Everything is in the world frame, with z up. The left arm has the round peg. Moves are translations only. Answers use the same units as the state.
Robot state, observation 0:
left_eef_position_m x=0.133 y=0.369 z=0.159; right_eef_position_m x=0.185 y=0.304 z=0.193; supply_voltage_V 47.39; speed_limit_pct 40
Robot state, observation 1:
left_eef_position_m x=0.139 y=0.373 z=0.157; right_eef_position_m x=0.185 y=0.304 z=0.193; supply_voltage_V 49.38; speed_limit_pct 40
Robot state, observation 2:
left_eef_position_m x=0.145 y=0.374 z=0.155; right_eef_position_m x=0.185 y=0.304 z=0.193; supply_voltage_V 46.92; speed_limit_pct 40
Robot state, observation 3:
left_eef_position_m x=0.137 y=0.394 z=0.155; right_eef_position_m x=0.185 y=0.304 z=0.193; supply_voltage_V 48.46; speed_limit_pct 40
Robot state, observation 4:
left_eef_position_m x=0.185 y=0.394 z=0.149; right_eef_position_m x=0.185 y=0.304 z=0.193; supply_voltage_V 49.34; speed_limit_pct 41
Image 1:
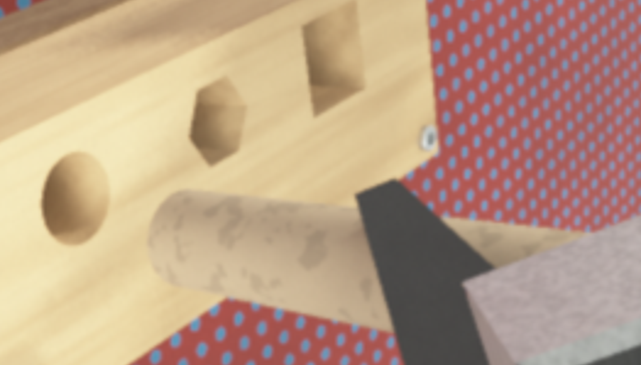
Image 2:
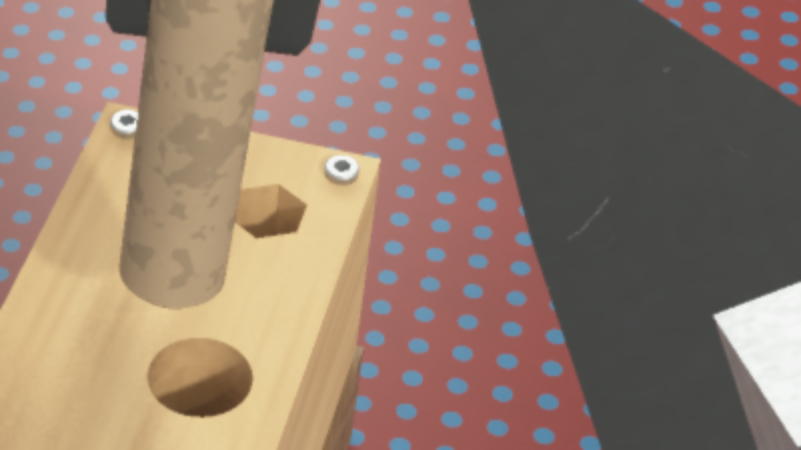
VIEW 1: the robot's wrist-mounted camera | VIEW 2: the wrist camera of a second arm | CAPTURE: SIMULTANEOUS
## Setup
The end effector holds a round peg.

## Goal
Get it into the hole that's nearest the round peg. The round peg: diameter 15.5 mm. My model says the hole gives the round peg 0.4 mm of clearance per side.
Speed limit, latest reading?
41%

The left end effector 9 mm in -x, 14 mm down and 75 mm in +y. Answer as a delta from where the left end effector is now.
x=-0.009 y=0.075 z=-0.014
